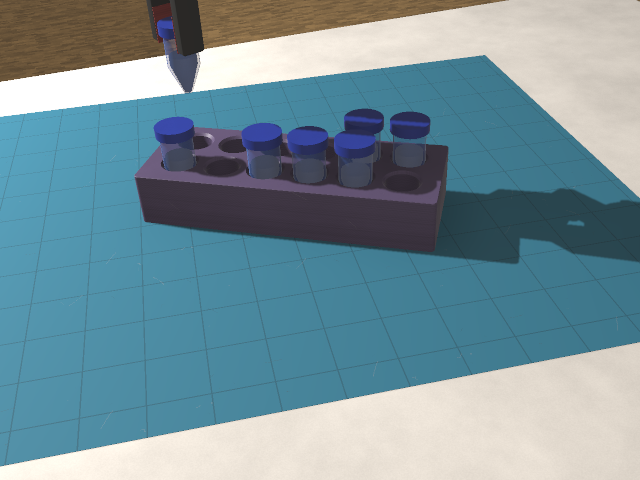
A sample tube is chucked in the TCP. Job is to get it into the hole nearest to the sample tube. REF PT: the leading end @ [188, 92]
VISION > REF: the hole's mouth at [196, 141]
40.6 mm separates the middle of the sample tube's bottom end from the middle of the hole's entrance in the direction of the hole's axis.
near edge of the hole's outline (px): [197, 148]
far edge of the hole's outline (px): [195, 134]
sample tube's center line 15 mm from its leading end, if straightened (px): [185, 73]
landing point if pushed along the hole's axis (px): [196, 140]
